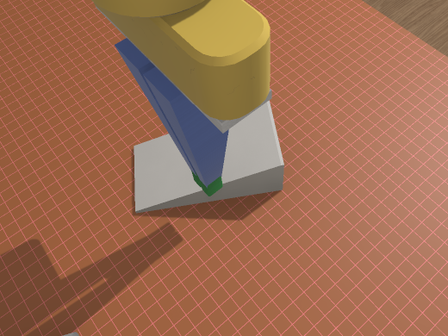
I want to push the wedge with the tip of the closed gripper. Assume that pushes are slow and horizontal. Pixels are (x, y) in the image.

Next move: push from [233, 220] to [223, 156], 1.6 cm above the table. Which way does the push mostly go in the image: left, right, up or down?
up

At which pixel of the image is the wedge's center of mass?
[224, 156]

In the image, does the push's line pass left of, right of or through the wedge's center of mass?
Through it

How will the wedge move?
It slides along with almost no turn.
